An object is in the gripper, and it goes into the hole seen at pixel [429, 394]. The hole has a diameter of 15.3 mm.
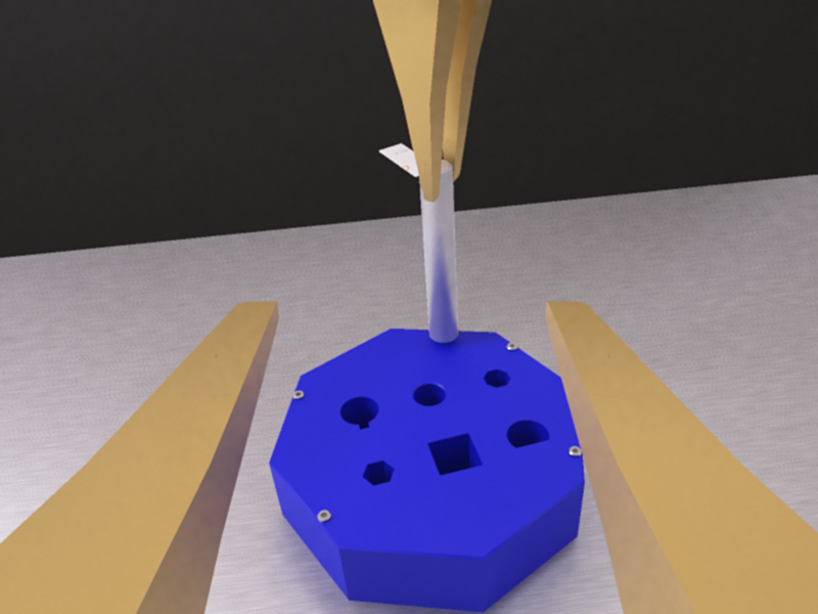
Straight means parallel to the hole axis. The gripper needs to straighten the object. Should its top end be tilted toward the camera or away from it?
toward

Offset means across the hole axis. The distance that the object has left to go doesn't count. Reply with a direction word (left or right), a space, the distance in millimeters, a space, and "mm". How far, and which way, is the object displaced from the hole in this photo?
right 8.6 mm

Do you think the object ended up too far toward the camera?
No

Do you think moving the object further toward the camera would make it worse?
No
